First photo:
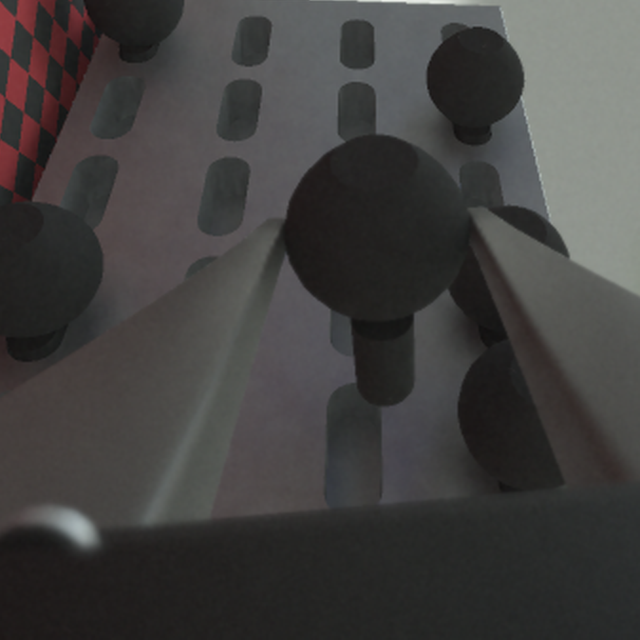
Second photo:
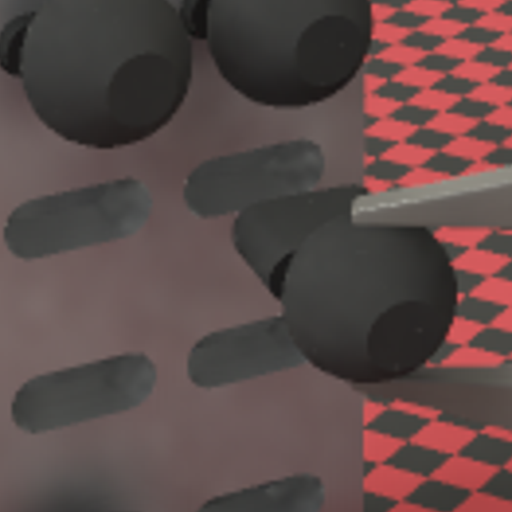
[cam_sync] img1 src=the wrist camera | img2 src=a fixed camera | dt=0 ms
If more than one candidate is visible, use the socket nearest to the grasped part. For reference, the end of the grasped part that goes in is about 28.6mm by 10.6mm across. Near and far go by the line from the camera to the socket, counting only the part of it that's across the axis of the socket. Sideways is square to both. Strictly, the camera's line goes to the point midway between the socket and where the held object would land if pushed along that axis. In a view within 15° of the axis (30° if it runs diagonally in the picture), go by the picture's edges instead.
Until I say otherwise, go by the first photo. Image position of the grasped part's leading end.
[383, 344]

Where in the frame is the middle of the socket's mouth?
[353, 446]

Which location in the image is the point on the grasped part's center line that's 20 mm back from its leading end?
[380, 272]

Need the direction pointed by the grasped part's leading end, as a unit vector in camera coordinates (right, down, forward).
[-0.02, 0.77, 0.64]

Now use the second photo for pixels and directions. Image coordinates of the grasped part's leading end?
[302, 217]

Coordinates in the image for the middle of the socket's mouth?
[254, 178]

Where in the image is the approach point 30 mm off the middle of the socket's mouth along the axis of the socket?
[332, 238]

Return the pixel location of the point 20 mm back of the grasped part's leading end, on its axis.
[346, 269]

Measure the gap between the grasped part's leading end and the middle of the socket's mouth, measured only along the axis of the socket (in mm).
29.9

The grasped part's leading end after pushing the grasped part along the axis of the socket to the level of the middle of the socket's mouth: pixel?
[225, 158]

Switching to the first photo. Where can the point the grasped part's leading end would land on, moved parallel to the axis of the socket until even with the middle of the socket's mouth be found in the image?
[378, 418]

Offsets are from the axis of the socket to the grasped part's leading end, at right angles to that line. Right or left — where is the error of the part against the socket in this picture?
Right

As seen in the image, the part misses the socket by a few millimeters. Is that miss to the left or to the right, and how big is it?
To the right, 5.2 mm

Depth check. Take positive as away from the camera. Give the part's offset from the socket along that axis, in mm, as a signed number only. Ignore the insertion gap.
+6.4

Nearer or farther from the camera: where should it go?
nearer

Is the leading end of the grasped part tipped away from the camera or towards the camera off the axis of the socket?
towards

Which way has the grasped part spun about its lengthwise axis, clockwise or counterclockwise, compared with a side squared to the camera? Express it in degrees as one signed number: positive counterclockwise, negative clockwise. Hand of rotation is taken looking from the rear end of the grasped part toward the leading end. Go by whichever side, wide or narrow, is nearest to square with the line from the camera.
0

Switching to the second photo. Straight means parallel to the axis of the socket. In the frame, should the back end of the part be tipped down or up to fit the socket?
up

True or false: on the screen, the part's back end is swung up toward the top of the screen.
False

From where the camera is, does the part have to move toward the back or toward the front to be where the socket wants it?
back

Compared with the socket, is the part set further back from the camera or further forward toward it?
Further forward
